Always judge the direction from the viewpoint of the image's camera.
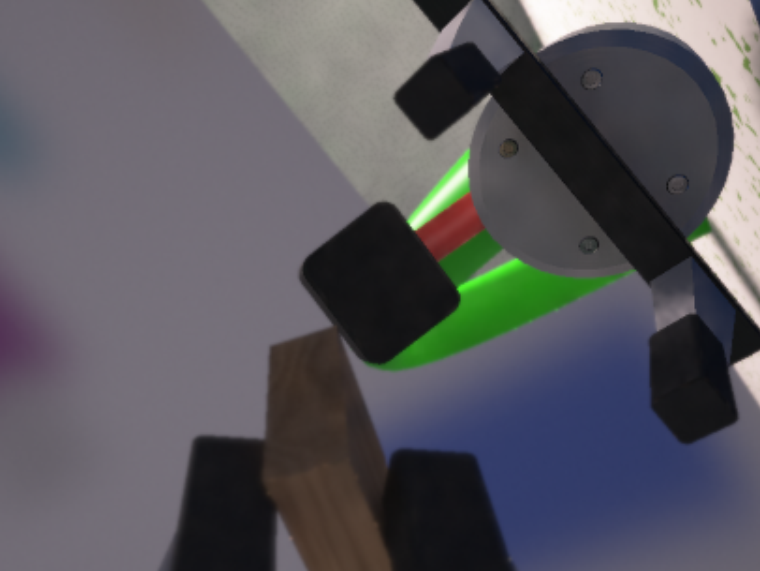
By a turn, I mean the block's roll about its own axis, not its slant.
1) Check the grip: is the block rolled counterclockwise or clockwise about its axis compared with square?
counterclockwise

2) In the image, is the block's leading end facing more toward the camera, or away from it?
away

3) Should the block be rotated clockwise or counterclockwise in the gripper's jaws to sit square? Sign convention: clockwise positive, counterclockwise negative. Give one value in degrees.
24
